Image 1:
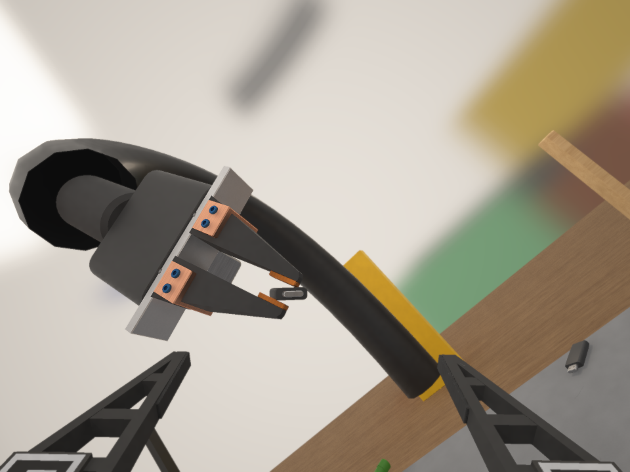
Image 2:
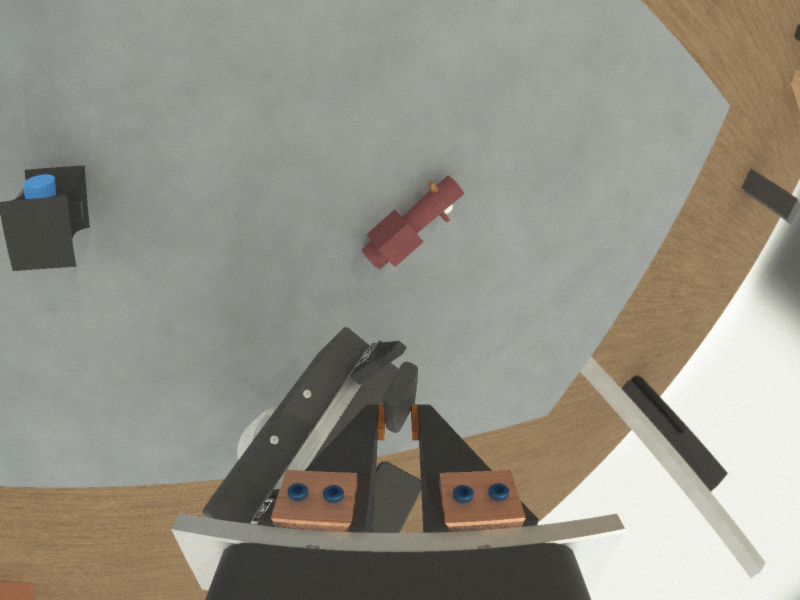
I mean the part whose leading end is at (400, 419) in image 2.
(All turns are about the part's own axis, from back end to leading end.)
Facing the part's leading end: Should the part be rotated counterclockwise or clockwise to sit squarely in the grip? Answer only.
clockwise

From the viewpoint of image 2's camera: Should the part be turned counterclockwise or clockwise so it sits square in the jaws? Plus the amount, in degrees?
28 degrees counterclockwise

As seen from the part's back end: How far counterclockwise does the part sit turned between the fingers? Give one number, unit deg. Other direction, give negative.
-28

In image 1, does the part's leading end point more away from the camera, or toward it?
toward

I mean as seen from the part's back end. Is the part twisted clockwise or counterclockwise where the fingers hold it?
clockwise
